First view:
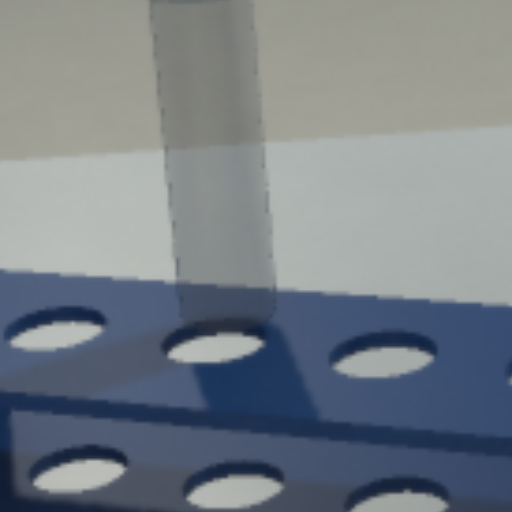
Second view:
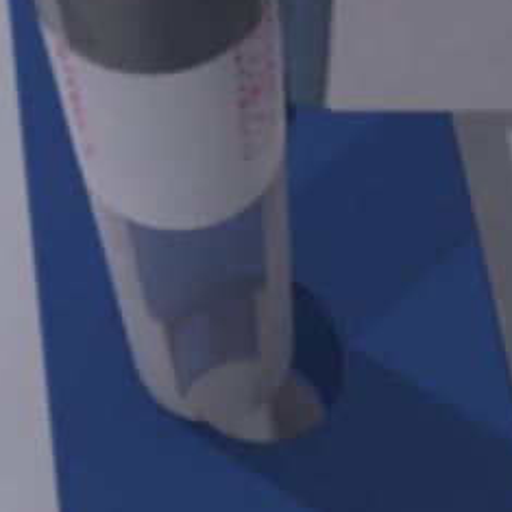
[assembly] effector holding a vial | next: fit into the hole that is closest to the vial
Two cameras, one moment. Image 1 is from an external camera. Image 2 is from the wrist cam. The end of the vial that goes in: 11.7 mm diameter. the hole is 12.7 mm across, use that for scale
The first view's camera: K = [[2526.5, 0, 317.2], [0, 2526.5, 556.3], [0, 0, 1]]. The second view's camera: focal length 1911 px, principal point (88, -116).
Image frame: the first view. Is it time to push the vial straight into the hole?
Not yet. Tilt the vial's top 2° left and 3° to the near side, pivoting on its tip. Move the vial 2.1 mm left and 2.8 mm to the near side. Then slide it straight in.
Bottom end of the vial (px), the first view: (229, 316)
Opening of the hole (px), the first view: (214, 340)
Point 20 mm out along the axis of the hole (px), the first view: (193, 181)
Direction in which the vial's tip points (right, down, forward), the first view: [0.07, 0.90, 0.43]
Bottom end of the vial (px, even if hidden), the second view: (213, 346)
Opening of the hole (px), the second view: (260, 355)
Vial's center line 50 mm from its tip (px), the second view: (165, 43)
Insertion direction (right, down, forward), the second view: [0.04, 0.52, 0.85]
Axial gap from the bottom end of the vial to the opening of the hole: 1.6 mm
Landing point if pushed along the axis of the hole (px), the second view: (212, 353)
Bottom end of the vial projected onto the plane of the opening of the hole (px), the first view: (231, 328)
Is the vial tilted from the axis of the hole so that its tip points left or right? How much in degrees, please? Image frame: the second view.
Right, 4°
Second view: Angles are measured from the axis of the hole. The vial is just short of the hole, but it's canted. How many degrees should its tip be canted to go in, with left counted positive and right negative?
+4°
